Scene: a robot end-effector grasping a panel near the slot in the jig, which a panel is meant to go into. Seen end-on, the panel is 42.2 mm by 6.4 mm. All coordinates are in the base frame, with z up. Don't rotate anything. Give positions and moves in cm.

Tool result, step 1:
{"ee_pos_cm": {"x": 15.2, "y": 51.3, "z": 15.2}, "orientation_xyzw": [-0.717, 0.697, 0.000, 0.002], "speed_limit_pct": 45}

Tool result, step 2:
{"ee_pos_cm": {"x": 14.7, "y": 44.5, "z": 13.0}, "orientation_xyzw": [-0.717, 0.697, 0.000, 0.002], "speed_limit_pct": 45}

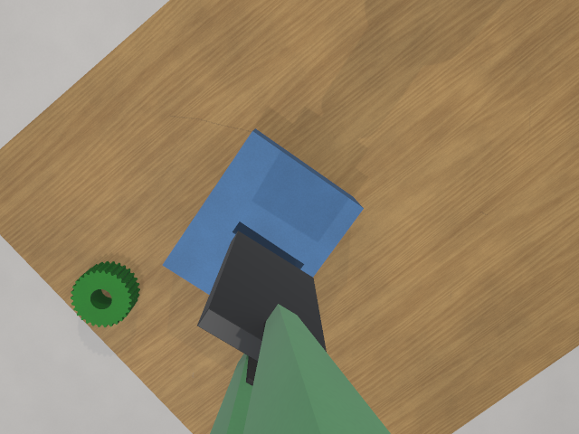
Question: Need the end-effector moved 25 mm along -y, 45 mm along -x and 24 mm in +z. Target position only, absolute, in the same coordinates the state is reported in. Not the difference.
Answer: {"x": 10.2, "y": 42.0, "z": 15.4}
